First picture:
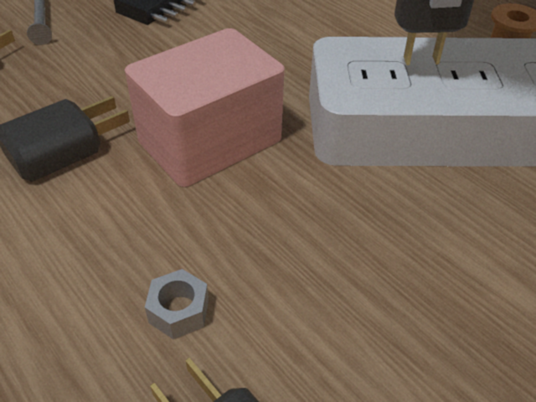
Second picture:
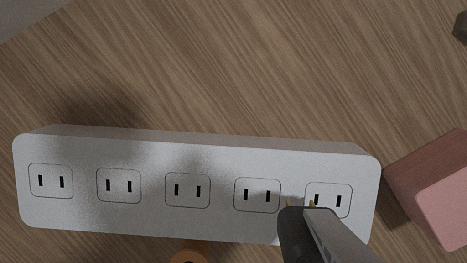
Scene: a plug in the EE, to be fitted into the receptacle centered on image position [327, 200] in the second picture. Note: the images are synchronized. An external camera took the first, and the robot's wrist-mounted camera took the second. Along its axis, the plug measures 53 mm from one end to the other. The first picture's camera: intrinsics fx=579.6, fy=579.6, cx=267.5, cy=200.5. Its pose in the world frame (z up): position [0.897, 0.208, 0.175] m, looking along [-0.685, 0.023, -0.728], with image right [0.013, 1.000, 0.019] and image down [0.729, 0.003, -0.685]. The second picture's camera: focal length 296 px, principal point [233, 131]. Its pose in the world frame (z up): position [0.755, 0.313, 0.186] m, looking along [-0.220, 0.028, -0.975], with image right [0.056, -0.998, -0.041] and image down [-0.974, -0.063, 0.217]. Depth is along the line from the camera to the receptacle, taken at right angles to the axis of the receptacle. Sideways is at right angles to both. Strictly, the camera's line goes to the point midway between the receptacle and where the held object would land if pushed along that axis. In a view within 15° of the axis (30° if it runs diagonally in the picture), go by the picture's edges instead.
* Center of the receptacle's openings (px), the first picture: [378, 74]
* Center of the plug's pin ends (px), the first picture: [420, 61]
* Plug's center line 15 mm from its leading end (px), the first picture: [427, 29]
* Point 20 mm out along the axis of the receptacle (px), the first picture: [386, 33]
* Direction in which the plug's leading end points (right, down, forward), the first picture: [0.00, 0.69, 0.73]
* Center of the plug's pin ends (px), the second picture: [298, 204]
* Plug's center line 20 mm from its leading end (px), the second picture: [306, 223]
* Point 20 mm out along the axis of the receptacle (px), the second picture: [338, 218]
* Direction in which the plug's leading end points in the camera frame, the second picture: [0.02, -0.22, 0.98]
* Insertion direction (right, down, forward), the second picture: [0.04, -0.22, 0.98]
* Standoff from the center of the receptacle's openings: 6.6 mm
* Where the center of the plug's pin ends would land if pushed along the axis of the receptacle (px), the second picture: [296, 199]
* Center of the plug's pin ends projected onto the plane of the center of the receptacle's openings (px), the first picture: [417, 74]

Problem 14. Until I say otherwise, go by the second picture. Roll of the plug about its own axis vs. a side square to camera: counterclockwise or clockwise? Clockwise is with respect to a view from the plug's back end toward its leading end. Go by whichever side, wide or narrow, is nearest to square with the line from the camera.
Clockwise

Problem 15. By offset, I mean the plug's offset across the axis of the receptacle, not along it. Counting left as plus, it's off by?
15.2 mm

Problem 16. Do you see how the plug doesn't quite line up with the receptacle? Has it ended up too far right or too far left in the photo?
It's ended up too far left.

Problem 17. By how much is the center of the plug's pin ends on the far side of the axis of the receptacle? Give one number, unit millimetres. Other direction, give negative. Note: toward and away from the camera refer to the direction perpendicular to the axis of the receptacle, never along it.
-8.3

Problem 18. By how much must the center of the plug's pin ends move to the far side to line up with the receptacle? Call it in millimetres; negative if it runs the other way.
8.3
